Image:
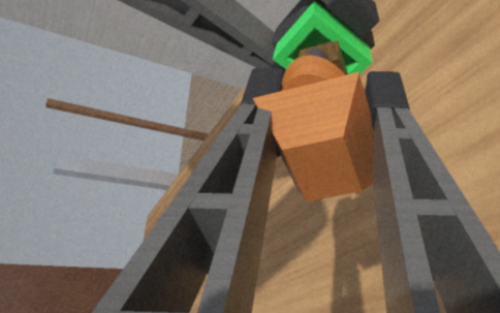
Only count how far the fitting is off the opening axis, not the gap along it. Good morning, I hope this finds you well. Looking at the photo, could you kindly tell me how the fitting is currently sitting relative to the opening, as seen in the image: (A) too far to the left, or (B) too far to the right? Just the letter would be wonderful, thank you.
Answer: B
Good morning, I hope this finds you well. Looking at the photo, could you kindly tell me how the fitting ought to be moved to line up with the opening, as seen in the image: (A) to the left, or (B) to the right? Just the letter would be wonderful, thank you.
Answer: A
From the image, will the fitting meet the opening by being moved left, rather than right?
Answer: Yes
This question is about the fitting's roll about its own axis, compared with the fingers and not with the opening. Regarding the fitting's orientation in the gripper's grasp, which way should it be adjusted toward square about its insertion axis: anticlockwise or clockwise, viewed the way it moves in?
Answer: Clockwise
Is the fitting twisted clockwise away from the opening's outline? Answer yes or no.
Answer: Yes
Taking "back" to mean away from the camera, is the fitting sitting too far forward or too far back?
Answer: too far back
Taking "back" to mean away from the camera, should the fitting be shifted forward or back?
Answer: forward
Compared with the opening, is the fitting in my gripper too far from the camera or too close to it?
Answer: It's too far from the camera.
